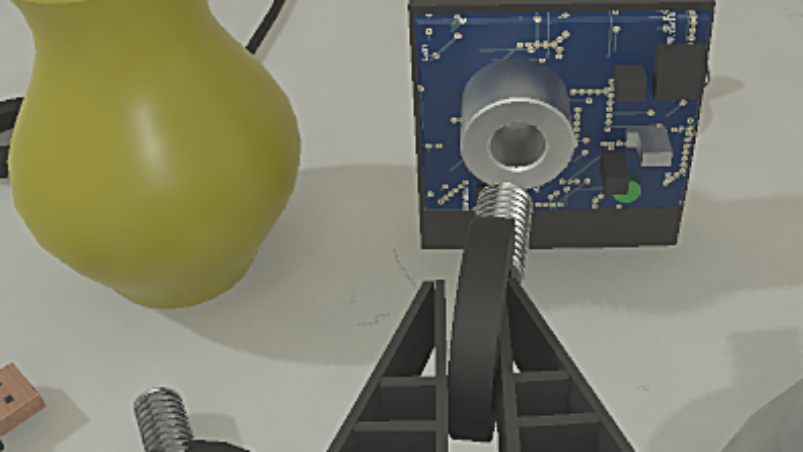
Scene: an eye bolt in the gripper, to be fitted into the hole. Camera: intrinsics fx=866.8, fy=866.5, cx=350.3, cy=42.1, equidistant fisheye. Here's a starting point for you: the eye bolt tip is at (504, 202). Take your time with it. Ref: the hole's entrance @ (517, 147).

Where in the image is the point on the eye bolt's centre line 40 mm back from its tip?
(474, 382)

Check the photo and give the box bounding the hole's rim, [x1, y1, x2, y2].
[490, 124, 545, 169]

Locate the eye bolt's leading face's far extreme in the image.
(505, 223)

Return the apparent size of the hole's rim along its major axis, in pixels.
56 px

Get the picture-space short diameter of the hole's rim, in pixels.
44 px

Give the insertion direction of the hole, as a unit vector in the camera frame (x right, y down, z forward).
[0.12, -0.50, 0.86]

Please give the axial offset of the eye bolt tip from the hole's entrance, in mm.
12.1 mm

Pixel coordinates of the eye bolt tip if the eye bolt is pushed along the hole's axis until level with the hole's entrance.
(503, 160)

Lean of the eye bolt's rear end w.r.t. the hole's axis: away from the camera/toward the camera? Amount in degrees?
Toward, 1 degree

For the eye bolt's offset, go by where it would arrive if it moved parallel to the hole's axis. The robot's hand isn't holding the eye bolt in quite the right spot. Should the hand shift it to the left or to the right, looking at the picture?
It should shift it to the right.

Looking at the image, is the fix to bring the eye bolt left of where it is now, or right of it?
The fix is to bring it right.

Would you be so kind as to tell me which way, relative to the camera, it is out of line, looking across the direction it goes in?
Away from the camera

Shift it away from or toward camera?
Toward
